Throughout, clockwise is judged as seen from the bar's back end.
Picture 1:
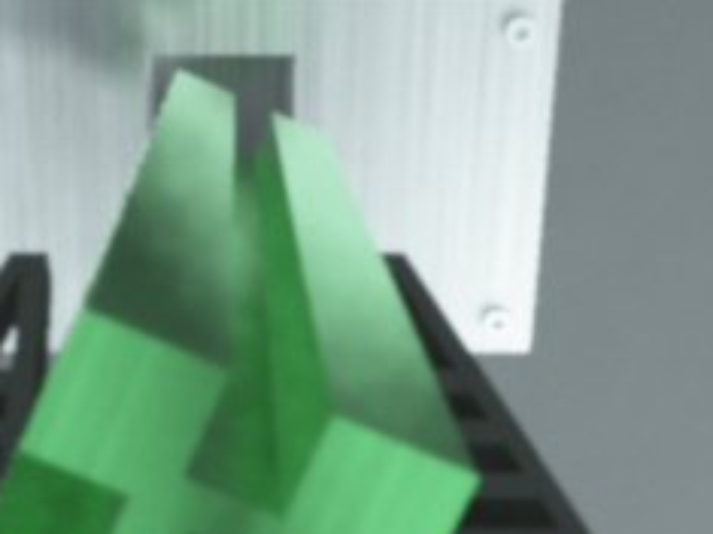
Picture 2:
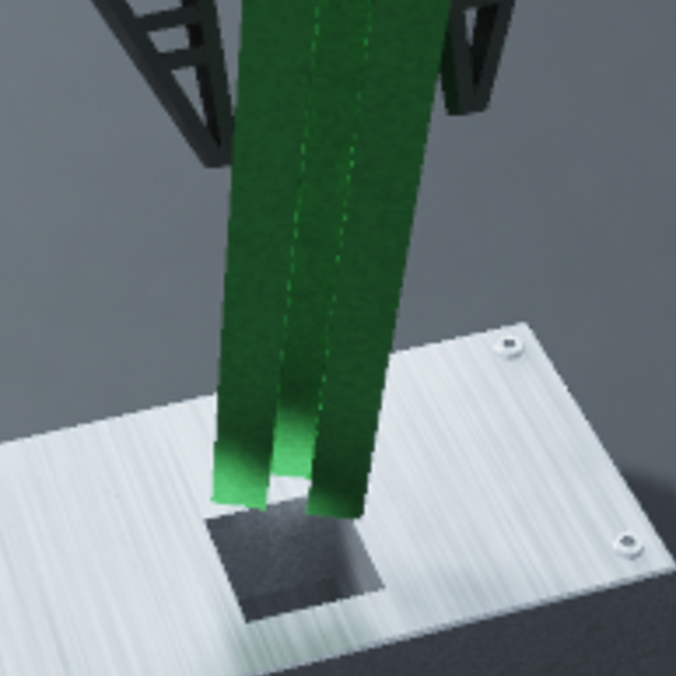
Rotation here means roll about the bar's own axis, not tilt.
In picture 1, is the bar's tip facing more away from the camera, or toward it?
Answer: Away
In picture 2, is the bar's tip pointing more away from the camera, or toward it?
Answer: Away
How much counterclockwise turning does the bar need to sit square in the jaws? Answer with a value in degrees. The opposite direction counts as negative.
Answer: 24
